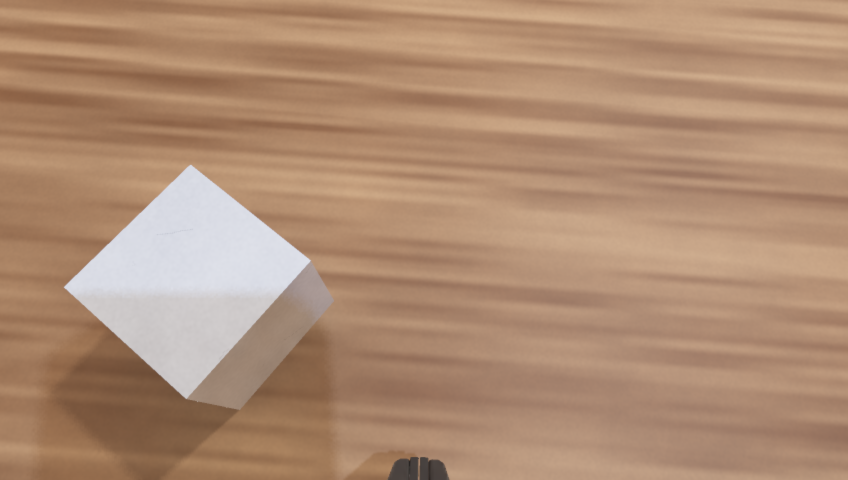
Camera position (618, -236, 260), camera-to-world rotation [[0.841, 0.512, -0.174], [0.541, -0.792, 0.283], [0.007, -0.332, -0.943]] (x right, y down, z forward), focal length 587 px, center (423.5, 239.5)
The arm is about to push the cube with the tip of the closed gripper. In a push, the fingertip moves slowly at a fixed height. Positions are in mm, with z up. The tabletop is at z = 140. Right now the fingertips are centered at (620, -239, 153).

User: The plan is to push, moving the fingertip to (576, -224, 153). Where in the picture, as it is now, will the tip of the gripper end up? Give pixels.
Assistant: (267, 264)

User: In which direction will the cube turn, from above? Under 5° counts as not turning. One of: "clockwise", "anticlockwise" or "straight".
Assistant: anticlockwise
